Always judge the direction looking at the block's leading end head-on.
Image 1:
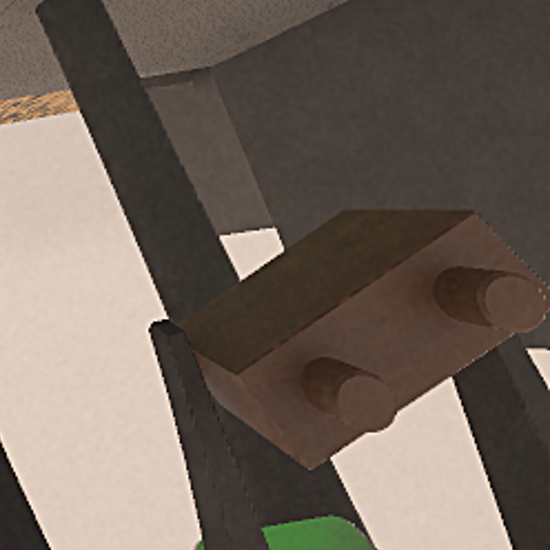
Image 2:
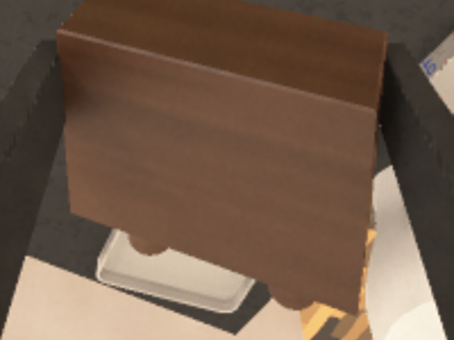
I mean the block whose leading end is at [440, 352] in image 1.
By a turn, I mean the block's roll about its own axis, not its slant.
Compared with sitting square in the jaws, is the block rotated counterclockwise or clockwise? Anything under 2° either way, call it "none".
Counterclockwise
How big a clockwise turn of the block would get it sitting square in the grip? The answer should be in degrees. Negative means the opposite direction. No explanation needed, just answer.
19
